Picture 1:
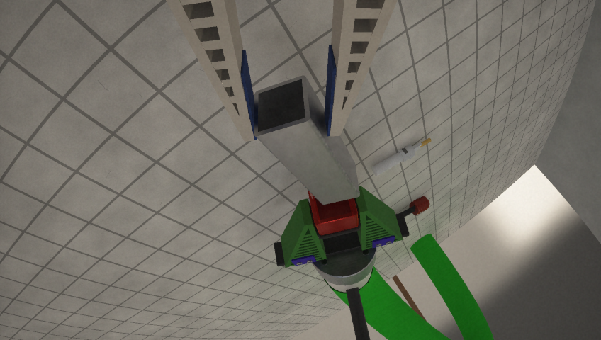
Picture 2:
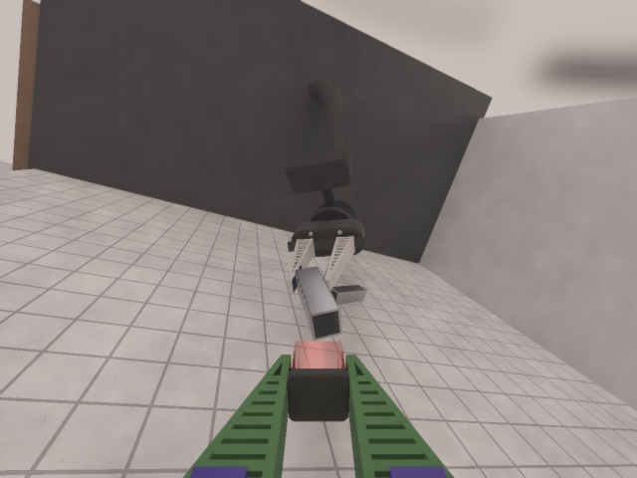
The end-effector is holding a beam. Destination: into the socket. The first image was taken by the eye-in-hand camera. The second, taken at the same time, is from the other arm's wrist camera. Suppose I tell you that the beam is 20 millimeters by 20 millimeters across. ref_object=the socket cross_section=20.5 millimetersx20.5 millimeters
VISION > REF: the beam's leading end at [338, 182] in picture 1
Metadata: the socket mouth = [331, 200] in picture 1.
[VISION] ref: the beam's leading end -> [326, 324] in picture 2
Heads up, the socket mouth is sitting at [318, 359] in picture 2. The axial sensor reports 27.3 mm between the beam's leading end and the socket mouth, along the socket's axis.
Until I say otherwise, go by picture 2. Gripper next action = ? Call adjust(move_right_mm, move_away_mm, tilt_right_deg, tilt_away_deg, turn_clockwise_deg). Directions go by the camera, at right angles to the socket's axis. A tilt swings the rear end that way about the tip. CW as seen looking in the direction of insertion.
adjust(-5.2, 3.1, 12, 0, -6)
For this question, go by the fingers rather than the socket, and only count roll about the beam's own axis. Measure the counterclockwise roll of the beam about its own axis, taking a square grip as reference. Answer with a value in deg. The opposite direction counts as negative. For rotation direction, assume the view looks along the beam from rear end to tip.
0.4
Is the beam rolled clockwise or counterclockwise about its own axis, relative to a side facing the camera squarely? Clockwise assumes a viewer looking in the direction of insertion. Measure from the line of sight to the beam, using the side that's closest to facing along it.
Counterclockwise
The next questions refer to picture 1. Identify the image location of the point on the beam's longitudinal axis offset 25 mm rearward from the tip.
[322, 161]
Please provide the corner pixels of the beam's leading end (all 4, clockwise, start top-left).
[317, 169], [354, 160], [360, 196], [321, 205]
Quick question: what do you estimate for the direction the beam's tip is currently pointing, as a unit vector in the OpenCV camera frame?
[0.38, 0.42, 0.82]
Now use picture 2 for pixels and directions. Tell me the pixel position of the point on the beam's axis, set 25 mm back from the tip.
[318, 304]
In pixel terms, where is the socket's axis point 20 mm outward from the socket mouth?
[318, 336]
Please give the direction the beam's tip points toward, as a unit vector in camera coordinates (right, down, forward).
[0.21, 0.30, -0.93]
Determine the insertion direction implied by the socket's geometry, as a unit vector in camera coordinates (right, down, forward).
[0.00, 0.31, -0.95]
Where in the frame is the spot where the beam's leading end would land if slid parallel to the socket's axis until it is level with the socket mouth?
[327, 354]
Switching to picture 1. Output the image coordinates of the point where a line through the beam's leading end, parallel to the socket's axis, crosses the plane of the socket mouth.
[341, 203]
